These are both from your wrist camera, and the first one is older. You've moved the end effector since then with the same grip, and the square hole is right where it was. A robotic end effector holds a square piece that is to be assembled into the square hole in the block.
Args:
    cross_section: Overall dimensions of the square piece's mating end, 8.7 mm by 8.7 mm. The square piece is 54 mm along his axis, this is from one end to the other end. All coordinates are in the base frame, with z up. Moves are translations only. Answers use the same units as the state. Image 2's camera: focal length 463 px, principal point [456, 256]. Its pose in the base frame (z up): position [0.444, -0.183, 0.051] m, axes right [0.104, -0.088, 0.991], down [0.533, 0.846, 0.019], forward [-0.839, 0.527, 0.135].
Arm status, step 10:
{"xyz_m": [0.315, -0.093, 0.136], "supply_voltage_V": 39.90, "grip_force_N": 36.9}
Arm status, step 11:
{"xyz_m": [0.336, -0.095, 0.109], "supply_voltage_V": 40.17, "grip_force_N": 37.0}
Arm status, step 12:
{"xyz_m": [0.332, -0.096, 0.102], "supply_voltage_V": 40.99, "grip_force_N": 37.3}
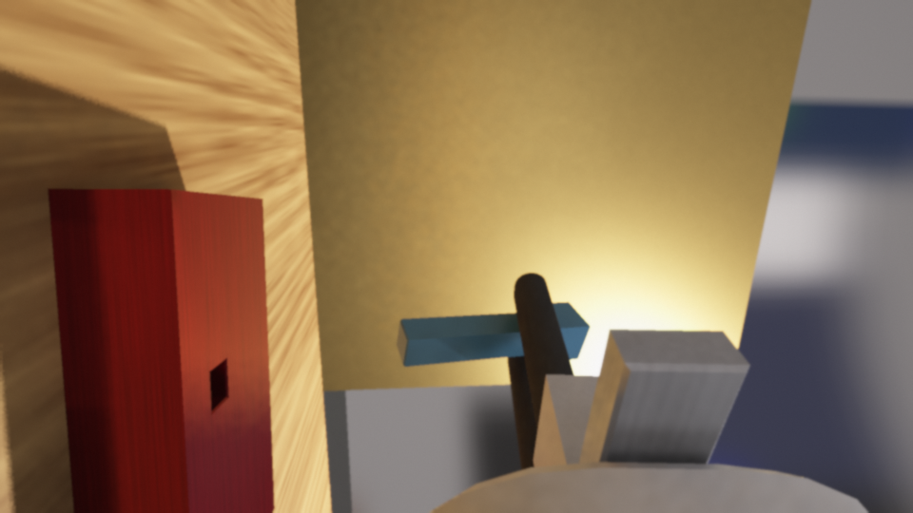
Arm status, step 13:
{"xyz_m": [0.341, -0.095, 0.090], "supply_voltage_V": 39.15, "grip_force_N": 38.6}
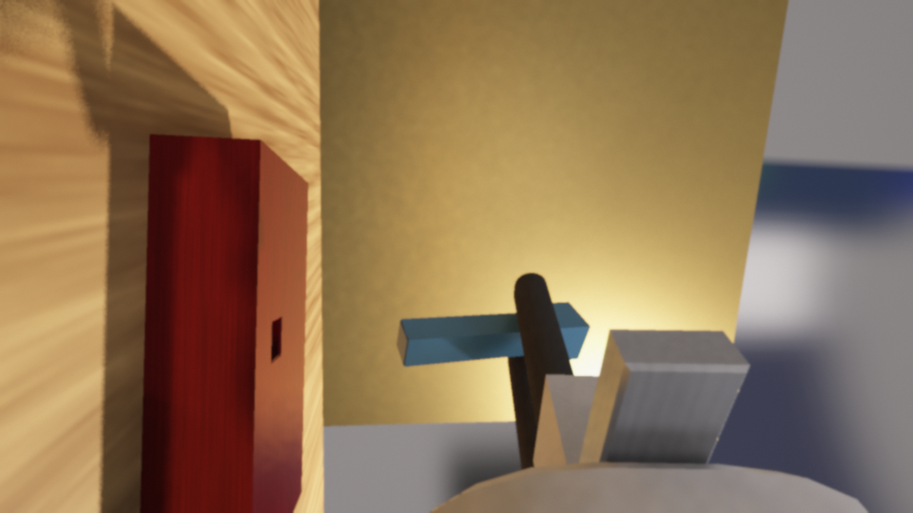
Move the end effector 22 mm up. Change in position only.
[0.000, 0.000, 0.022]
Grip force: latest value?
38.6 N
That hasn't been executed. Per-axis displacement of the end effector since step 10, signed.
[0.026, -0.002, -0.046]
